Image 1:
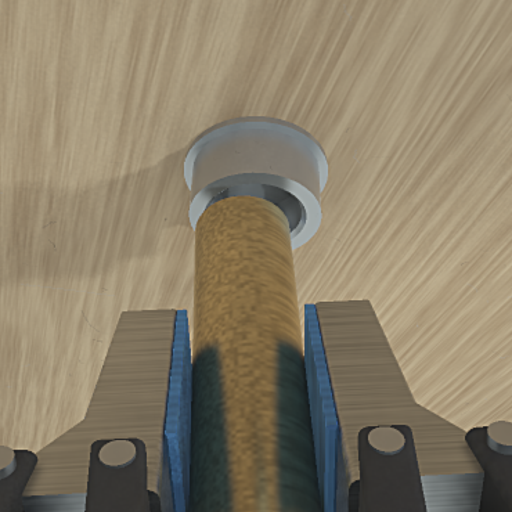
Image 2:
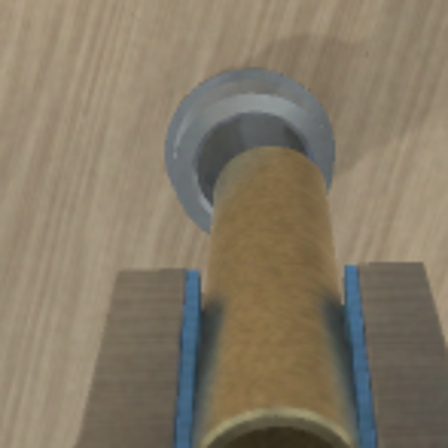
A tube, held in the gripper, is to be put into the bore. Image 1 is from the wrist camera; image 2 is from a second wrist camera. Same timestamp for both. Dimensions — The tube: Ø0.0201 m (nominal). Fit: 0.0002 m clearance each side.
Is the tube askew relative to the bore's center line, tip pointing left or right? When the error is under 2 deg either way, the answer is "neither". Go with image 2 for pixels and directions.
Right

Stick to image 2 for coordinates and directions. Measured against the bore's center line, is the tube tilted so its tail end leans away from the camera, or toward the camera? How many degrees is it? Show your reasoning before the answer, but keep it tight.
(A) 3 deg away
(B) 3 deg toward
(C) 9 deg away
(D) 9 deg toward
If it were straight, the tube would be seen about 19° from end-on
It's seen about 28° from end-on
Its tail end leans 28 - 19 = 9° away from the camera, so its tip points toward the camera
=> C

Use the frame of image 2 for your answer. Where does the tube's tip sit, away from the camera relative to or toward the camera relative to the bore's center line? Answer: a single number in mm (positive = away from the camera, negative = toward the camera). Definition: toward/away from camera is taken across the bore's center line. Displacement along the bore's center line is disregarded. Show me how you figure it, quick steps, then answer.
Image 2: tip at [270, 197], bore at [254, 171]
Image 1: tip at [242, 232], bore at [255, 217]
Let g be the gap along the axis, d the offset away from image 2's camera, and s the offset to the right in image 2
s ≈ 2.1 mm
In image 2 it looks 4.9 mm out along the axis: 0.29 g + 0.96 d - 0.02 s = 4.9
In image 1 it looks 3.1 mm out along the axis: 0.77 g - 0.62 d + 0.11 s = 3.1
Solving: g = 6.3 mm, d = 3.2 mm
=> 3.2

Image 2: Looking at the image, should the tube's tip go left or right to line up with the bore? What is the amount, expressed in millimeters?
2.1 mm left
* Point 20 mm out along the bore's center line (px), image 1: [254, 293]
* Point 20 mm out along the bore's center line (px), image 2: [260, 207]
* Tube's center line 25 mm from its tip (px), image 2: [272, 273]
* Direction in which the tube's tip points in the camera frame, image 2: [-0.07, -0.42, 0.90]
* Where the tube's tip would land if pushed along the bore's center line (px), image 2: [268, 186]
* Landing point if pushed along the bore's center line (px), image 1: [243, 209]

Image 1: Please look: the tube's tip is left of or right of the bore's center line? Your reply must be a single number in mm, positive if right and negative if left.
-2.7

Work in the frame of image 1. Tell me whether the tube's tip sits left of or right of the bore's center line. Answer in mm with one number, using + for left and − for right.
2.7
